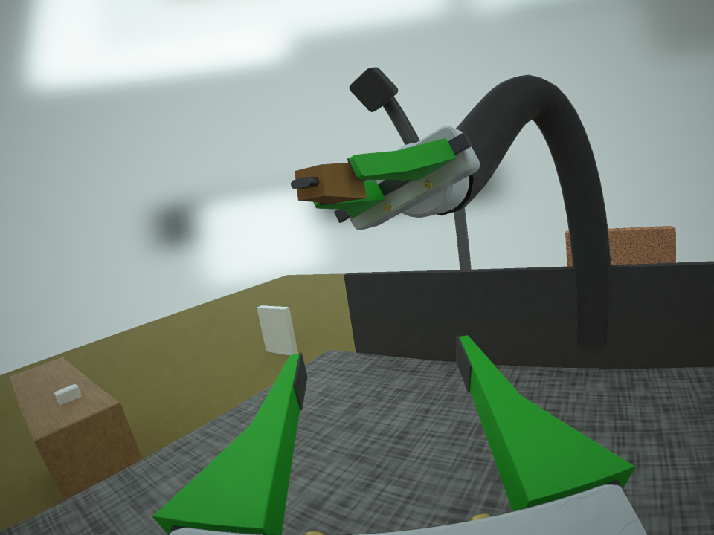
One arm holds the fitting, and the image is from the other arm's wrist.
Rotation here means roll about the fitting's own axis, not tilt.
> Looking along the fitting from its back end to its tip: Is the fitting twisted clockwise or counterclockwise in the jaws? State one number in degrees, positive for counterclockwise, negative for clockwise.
21

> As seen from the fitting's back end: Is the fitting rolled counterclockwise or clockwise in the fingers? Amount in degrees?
counterclockwise, 21°
